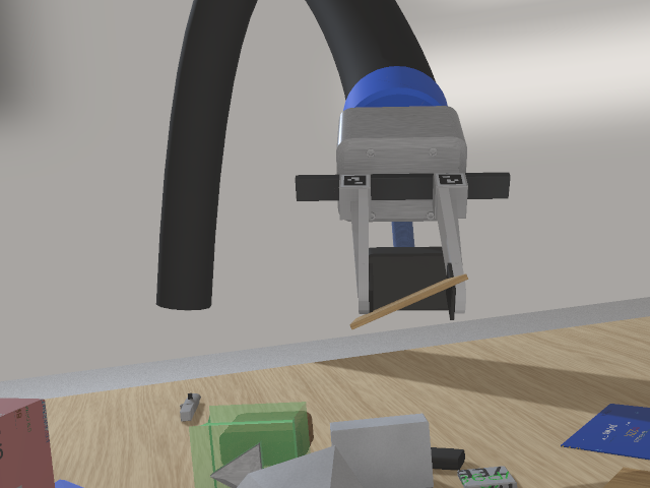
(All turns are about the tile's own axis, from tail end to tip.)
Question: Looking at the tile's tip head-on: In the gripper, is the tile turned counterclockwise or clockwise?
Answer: counterclockwise
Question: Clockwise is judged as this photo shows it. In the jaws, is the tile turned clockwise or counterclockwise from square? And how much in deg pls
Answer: counterclockwise, 23°
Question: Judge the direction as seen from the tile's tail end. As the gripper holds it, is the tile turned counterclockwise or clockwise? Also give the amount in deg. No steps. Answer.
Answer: clockwise, 23°
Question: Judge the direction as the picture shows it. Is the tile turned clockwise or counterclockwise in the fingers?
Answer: counterclockwise
